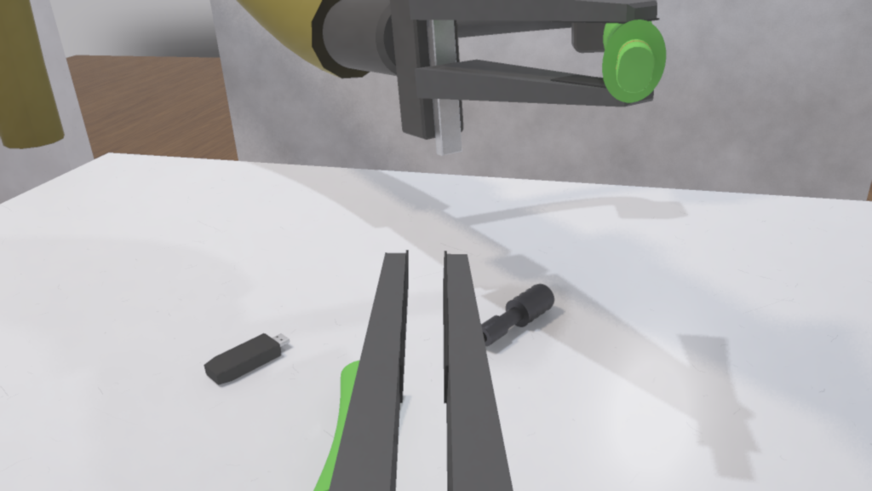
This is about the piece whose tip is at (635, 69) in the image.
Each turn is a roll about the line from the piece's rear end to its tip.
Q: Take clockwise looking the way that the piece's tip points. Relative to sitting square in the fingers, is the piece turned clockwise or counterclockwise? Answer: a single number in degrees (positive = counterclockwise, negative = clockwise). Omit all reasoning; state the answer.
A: 8
